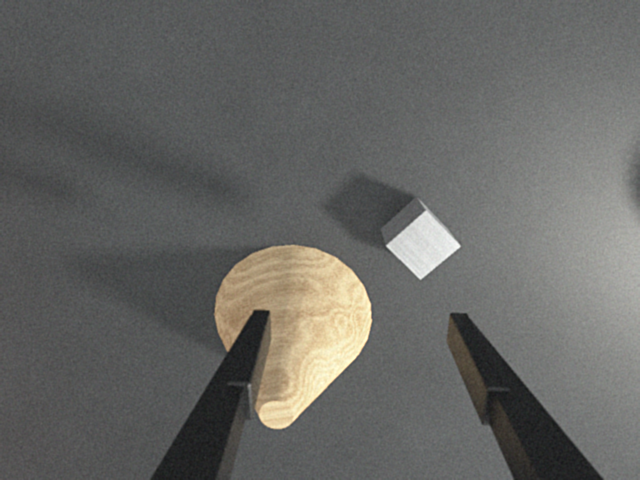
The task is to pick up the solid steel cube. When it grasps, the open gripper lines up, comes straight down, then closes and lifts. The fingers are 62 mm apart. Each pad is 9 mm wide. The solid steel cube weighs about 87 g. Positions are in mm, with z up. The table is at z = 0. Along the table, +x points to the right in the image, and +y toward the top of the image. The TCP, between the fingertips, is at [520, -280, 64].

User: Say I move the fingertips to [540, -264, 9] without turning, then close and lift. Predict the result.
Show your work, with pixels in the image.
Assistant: Open fingertips: [328, 231] and [466, 232]
Their height above the table: 9 mm
Way in: clear.
The fingers overlap it by 13 mm from their tips.
Width at the pads: 31 mm
Once gripped, the pads press on it head-on.
Weight: about 87 g
Center of mass: [418, 237], 2 mm horizontally from the middle of where it's gripped
The pads can hold that.
Answer: It's held firmly, and lifts cleanly.

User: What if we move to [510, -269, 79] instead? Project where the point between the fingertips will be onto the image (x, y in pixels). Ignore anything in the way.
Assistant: [331, 321]
